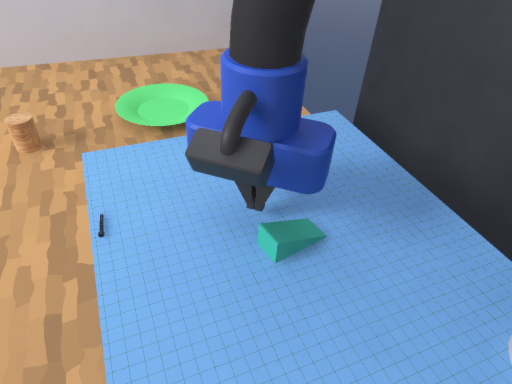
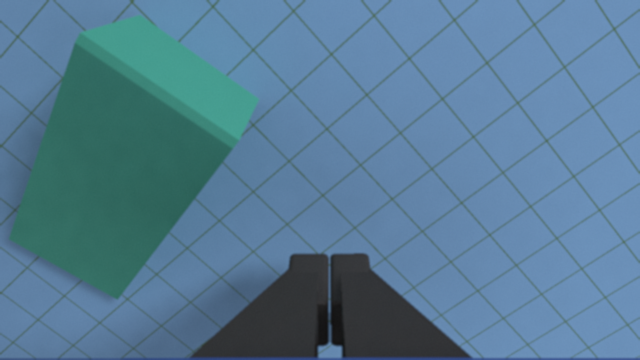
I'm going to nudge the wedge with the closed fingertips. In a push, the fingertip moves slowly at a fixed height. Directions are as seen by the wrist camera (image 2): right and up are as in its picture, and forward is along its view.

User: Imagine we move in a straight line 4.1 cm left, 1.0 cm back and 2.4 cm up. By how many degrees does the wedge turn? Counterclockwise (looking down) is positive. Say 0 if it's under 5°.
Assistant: 0
